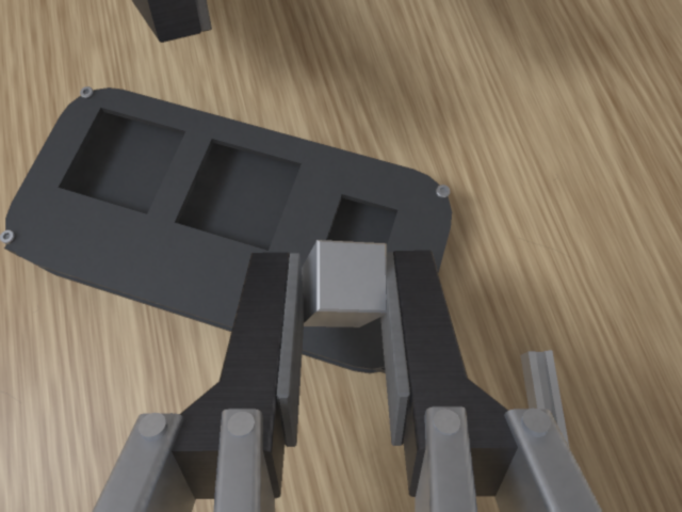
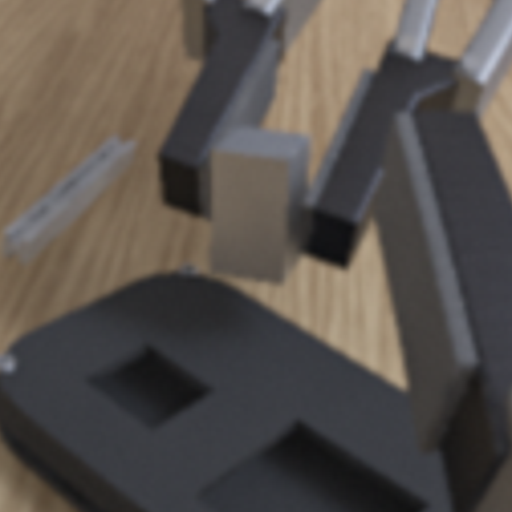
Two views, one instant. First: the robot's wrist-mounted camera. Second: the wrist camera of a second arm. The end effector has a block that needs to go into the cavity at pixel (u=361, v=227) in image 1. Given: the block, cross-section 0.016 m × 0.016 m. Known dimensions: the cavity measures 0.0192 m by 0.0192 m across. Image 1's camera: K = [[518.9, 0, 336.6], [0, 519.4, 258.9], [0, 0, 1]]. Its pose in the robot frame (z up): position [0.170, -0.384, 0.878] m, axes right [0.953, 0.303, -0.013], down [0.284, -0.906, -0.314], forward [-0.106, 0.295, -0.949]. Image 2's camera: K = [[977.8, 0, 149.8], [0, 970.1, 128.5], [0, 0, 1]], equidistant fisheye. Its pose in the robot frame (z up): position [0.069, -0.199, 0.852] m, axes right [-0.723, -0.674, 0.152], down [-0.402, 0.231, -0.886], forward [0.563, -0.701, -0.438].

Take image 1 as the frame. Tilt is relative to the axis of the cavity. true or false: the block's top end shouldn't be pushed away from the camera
false

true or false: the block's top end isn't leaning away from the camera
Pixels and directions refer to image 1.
true

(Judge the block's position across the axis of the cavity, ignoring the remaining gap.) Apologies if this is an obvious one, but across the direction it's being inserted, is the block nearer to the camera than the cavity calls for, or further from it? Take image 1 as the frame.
nearer

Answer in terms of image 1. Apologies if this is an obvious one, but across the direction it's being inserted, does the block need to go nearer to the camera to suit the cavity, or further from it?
further

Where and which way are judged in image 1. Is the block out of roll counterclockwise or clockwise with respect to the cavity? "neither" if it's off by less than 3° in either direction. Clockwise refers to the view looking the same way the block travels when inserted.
counterclockwise

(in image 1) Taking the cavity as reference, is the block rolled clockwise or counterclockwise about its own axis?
counterclockwise

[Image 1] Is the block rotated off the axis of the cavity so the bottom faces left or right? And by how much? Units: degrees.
left, 12°

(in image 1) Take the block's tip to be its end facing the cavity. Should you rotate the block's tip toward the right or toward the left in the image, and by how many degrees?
Toward the right, 12°
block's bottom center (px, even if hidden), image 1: (330, 297)
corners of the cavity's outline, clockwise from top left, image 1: (341, 194), (397, 209), (381, 263), (323, 246)
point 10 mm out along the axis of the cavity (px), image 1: (362, 215)
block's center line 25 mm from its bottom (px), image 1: (350, 278)
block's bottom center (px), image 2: (258, 265)
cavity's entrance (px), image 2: (149, 384)
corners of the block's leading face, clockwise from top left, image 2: (236, 246), (301, 256), (281, 285), (212, 273)
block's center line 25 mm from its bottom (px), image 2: (262, 154)
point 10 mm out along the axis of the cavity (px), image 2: (157, 347)
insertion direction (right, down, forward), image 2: [-0.15, 0.89, 0.44]
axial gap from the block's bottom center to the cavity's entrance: 18.6 mm
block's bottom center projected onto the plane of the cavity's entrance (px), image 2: (240, 332)
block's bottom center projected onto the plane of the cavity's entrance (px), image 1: (331, 312)

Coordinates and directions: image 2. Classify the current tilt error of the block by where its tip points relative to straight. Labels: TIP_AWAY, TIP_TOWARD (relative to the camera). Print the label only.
TIP_TOWARD

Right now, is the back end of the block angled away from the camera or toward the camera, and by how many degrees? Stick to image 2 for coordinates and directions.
Away from the camera, 7 degrees
